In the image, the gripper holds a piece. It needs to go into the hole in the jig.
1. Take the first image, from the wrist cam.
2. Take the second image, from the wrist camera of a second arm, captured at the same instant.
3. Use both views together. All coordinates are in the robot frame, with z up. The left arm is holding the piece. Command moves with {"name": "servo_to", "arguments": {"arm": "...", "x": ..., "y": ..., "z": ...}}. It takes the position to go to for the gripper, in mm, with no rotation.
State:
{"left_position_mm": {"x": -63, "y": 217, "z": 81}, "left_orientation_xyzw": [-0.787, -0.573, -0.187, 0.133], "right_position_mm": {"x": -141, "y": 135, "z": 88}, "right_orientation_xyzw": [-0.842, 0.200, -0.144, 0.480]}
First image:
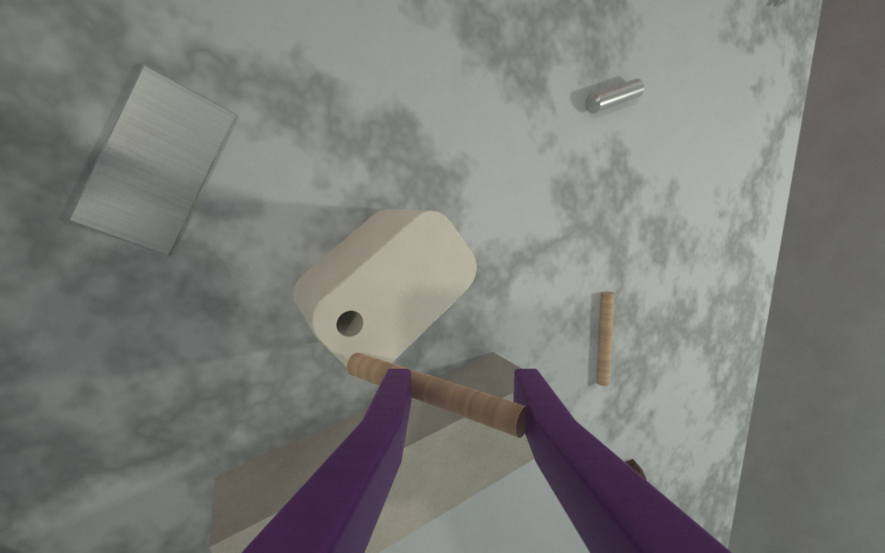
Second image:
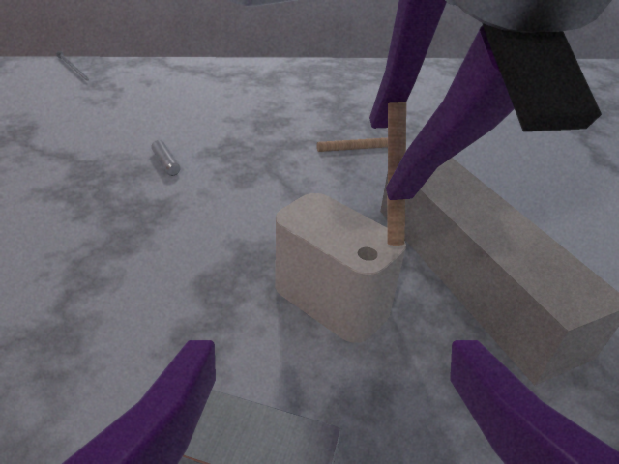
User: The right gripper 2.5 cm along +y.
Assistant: {"name": "servo_to", "arguments": {"arm": "right", "x": -141, "y": 160, "z": 88}}

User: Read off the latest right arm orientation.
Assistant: [-0.842, 0.200, -0.144, 0.480]

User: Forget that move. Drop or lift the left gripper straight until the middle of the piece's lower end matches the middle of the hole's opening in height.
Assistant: {"name": "servo_to", "arguments": {"arm": "left", "x": -63, "y": 217, "z": 76}}
